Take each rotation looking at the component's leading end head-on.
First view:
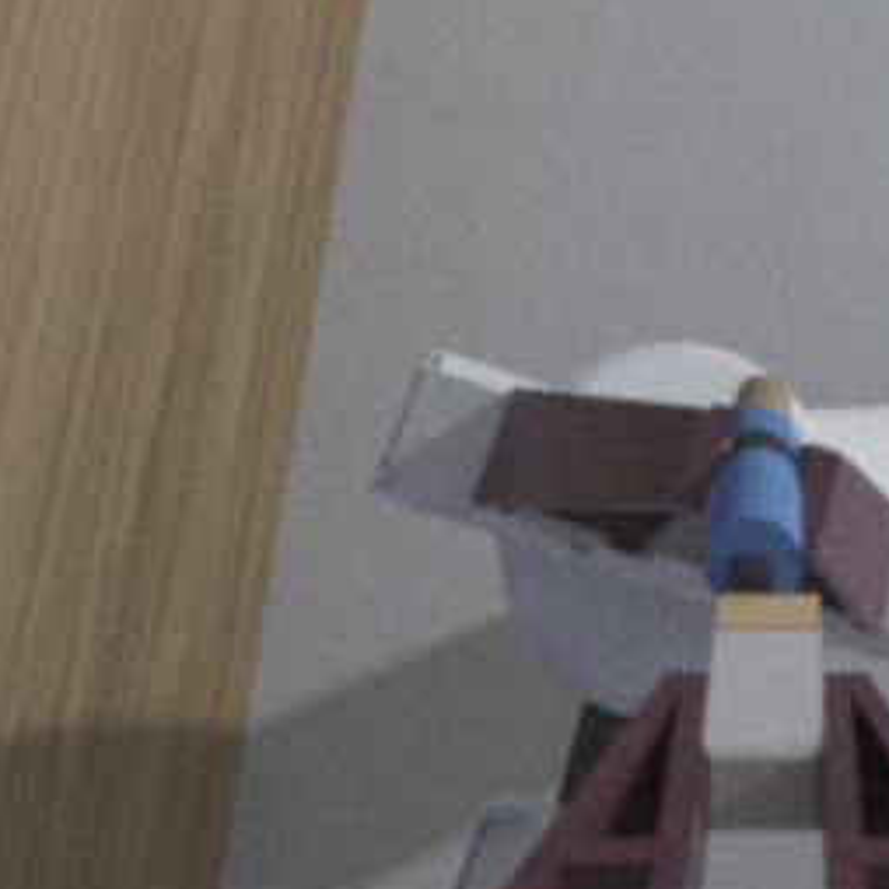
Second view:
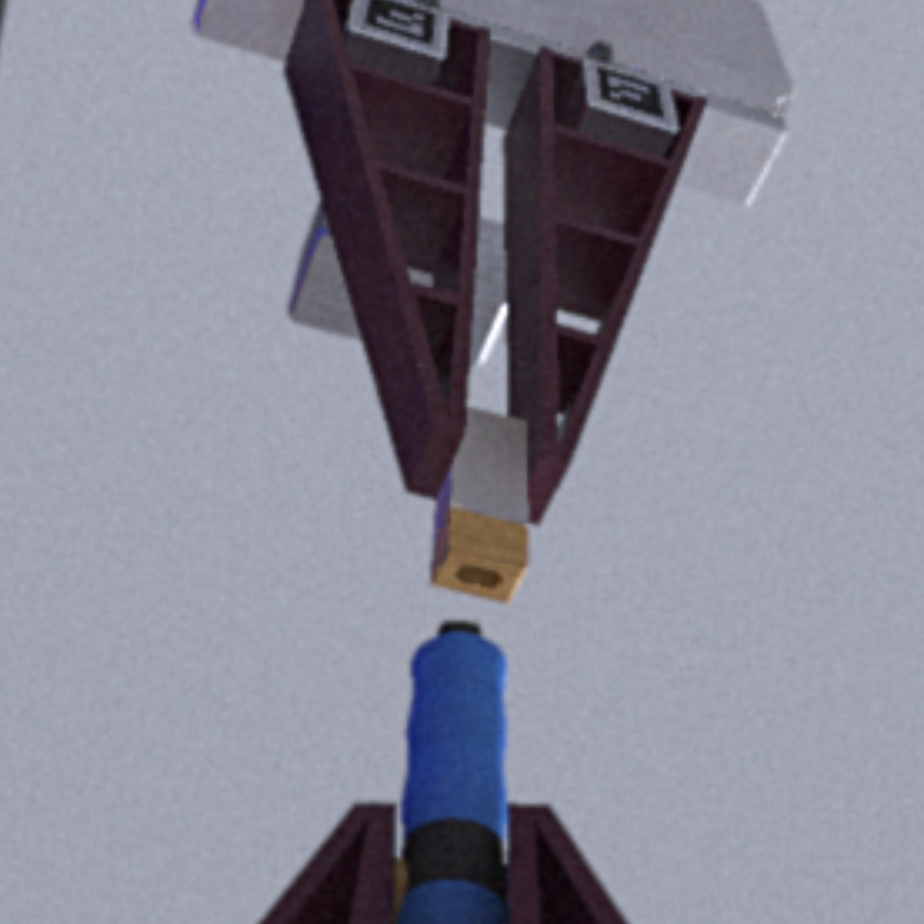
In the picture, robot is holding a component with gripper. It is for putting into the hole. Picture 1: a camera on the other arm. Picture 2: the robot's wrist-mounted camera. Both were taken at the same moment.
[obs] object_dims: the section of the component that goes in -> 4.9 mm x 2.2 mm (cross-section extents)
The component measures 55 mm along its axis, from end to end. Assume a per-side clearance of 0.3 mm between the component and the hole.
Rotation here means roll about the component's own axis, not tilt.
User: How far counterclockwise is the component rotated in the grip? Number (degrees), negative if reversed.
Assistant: +4
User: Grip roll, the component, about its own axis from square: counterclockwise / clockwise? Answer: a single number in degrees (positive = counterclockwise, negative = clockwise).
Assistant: +4
